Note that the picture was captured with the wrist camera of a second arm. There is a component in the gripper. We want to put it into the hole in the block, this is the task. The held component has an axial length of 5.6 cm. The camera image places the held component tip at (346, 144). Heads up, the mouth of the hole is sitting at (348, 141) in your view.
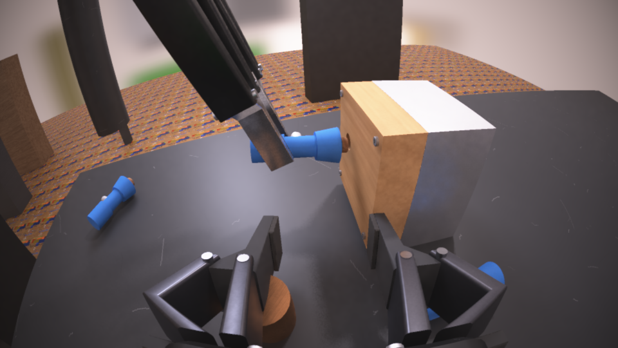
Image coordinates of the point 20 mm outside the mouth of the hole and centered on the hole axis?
(316, 144)

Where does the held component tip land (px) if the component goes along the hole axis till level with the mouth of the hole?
(350, 144)

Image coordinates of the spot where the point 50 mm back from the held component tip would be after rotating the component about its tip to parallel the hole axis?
(263, 154)

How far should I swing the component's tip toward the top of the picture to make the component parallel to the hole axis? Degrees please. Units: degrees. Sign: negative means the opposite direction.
+4

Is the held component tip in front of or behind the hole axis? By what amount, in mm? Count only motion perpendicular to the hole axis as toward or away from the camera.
Hard to tell from this view: probably between 15.0 mm in front and 4.0 mm in front. I'd look again from closer, or from another side.

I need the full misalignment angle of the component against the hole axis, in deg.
4°

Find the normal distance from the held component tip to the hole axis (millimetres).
5.7 mm
